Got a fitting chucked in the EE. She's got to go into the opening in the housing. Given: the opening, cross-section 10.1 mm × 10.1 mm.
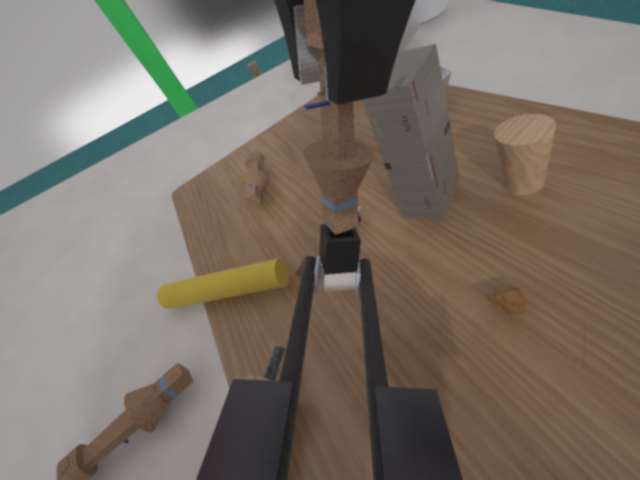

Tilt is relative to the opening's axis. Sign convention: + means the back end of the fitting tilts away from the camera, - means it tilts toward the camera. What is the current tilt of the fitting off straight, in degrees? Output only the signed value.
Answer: -5.3
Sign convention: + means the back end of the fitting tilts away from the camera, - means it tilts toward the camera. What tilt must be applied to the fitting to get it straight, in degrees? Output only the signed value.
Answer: +5.3
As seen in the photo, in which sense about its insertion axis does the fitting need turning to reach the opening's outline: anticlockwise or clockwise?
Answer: clockwise
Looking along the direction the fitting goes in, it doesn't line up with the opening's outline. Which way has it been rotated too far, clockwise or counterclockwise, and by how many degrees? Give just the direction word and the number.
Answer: counterclockwise 18.1
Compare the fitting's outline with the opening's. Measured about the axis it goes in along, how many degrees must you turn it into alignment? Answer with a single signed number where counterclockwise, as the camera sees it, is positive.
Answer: -18.1 degrees
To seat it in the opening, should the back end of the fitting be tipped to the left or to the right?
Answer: right
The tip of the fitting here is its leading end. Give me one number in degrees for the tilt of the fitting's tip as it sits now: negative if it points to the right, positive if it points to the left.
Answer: -4.7°
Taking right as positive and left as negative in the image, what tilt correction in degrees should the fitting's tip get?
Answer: -4.7°
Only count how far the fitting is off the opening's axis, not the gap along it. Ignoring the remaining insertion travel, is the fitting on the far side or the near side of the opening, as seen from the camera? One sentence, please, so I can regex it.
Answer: It is on the near side.
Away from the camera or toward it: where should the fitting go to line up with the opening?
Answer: Away from it
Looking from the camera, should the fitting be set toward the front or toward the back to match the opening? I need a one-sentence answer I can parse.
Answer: It should be set toward the back.
